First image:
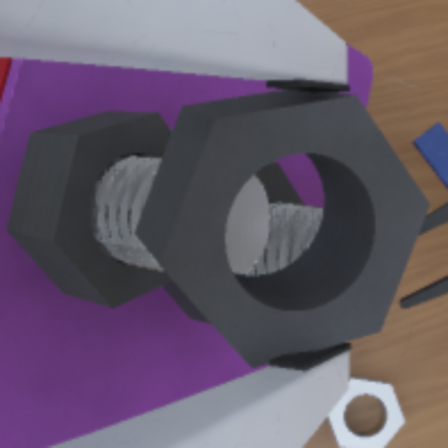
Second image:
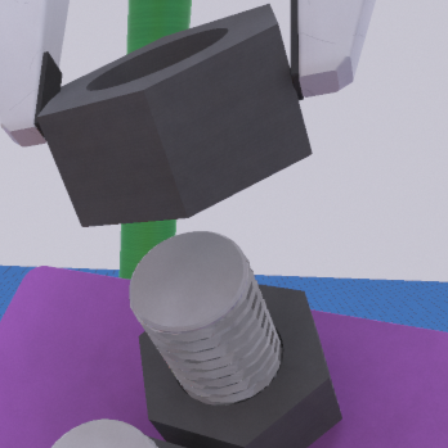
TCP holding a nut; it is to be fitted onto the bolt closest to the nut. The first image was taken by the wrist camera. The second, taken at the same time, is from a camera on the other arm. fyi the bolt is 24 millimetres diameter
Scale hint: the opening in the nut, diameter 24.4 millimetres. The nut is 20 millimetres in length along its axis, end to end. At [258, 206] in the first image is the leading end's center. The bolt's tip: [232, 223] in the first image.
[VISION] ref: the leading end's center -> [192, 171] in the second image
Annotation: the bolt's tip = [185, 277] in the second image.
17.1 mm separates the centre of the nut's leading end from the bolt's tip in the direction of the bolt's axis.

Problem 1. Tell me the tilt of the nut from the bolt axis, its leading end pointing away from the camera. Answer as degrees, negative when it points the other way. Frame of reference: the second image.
-27.2
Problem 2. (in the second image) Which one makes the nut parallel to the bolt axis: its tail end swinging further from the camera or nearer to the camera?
nearer
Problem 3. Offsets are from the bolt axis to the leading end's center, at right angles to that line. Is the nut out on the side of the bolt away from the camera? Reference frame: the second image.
Yes
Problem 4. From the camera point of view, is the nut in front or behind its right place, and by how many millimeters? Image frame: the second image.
Behind, 7.3 mm
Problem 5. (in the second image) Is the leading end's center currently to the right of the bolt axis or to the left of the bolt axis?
right
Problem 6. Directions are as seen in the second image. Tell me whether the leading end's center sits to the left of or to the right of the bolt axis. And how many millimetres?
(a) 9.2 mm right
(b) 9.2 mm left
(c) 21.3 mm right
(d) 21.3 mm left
a
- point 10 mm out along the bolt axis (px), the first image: [269, 228]
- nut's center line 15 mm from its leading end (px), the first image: [290, 225]
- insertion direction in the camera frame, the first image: [-0.84, -0.05, 0.54]
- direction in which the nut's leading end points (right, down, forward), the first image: [-0.50, -0.15, 0.85]
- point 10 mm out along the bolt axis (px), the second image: [169, 246]
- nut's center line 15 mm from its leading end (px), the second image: [165, 90]
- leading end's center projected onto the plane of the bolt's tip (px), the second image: [217, 230]
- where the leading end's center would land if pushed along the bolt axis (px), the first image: [192, 198]
